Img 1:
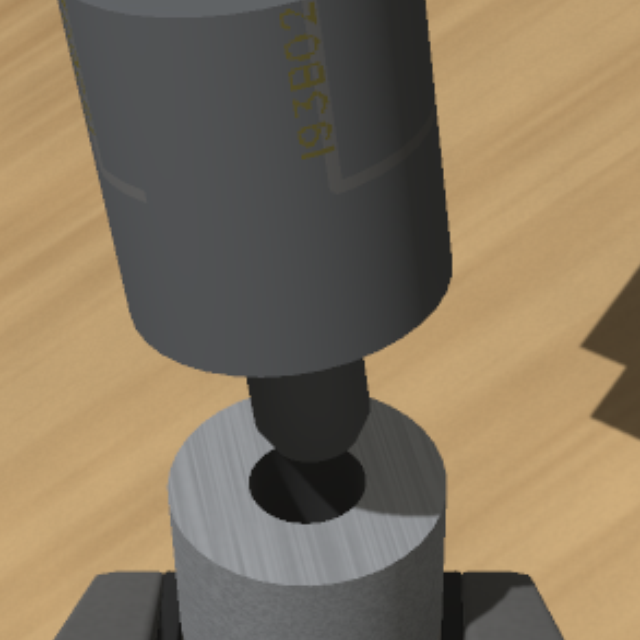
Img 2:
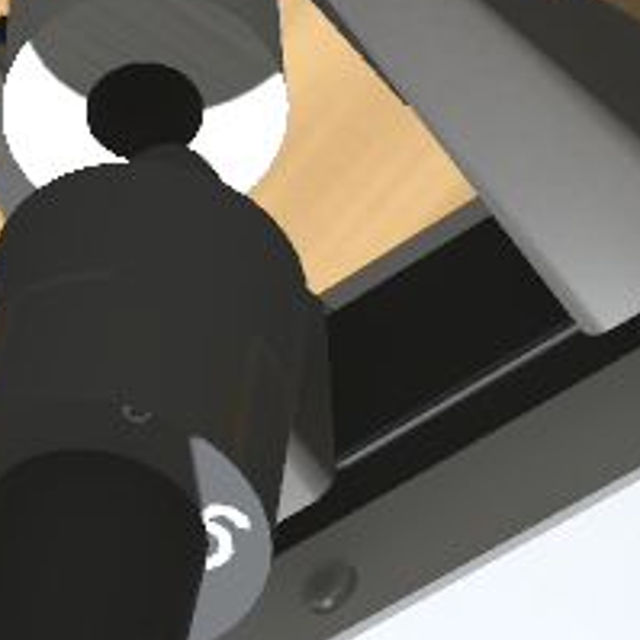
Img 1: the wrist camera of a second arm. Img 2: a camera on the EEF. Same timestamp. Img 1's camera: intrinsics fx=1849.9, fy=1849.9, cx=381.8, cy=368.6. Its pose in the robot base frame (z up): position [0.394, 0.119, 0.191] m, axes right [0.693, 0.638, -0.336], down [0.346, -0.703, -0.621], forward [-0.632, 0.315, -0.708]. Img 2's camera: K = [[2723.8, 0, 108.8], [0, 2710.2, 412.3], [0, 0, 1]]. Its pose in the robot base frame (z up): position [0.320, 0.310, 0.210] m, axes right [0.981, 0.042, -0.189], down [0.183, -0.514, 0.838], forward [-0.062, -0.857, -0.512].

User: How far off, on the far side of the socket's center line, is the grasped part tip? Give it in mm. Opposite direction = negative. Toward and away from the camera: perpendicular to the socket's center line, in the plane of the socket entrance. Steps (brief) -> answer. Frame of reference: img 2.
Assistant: Img 2: tip at [173, 180], socket at [144, 112]
Img 1: tip at [316, 434], socket at [307, 481]
Let g be the gap along the axis, d the offset away from img 2's camera, and s the offset to the right in img 2
s ≈ 2.0 mm
In img 2 it looks 4.8 mm out along the axis: 0.56 g + 0.83 d - 0.01 s = 4.8
In img 1 it looks 3.3 mm out along the axis: 0.71 g - 0.53 d - 0.46 s = 3.3
Solving: g = 6.8 mm, d = 1.2 mm
So: 1.2
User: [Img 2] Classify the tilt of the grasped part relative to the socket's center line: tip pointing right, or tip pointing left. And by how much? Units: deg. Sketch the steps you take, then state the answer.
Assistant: Tip at [173, 180]
30 mm back along its center line: [111, 456]
If it were straight, that would be at [181, 458]
The difference has a component of 69.6 px left
At about 16.09 px/mm, that's 69.6 / 16.09 = 4.3 mm
Its tail end leans asin(4.3 / 30) = 8° that way, so its tip points right
So: 8° right
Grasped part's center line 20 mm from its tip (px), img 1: [275, 190]
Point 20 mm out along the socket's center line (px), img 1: [300, 267]
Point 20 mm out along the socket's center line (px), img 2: [146, 280]
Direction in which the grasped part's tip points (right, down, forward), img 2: [0.15, -0.64, 0.75]
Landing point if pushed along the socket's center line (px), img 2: [172, 125]
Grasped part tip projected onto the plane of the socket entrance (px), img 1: [317, 502]
